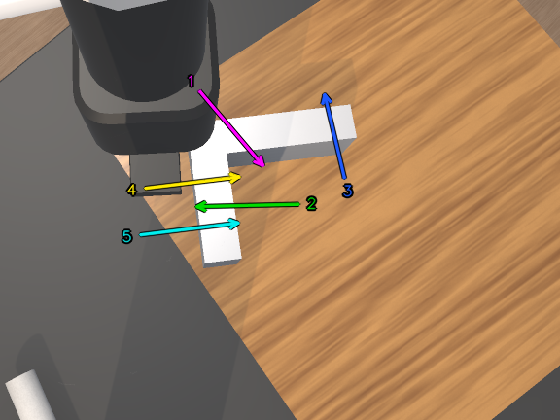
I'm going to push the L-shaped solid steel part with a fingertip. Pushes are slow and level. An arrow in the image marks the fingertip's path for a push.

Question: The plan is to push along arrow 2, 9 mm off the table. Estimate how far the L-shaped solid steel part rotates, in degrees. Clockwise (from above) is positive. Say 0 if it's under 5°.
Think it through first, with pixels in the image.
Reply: The push goes from [298, 204] to [197, 206].
In the image, it goes mostly left.
The center of mass is at [247, 167].
The push's line passes below the center of mass.
Pushing left, below the center of mass, turns it clockwise.
Answer: 13
